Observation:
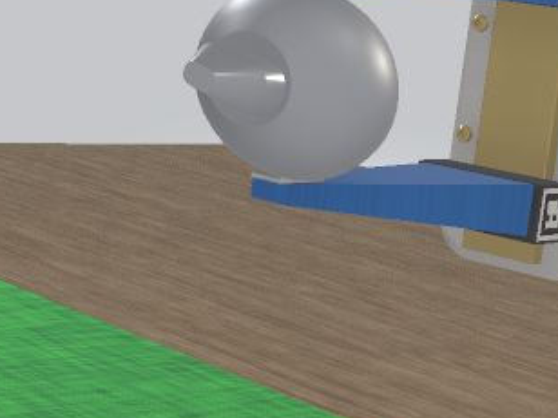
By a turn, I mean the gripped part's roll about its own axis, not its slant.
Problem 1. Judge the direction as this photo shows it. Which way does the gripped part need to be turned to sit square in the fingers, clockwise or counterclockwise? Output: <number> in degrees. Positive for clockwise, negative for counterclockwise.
-15
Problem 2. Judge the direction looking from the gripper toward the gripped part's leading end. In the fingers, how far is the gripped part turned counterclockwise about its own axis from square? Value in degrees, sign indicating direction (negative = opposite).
15
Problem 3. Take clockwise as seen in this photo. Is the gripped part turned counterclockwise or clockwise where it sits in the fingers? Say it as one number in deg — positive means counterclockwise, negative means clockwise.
-15
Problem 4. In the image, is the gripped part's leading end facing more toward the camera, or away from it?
Toward
